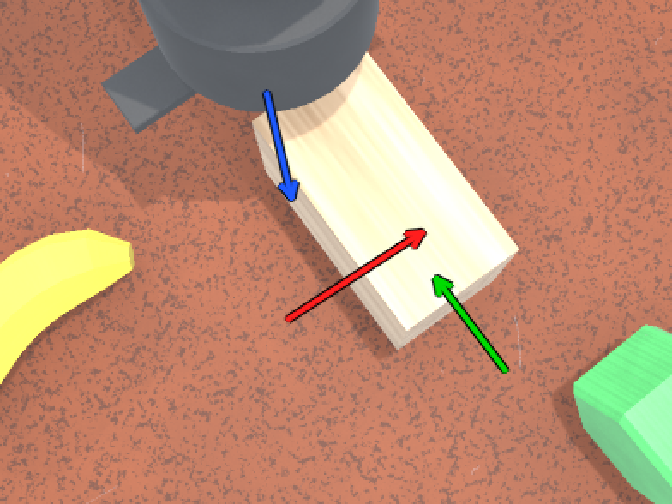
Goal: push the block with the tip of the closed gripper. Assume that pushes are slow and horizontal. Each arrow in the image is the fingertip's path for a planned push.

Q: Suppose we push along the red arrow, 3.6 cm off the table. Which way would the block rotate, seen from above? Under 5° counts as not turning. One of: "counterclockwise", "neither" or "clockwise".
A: counterclockwise
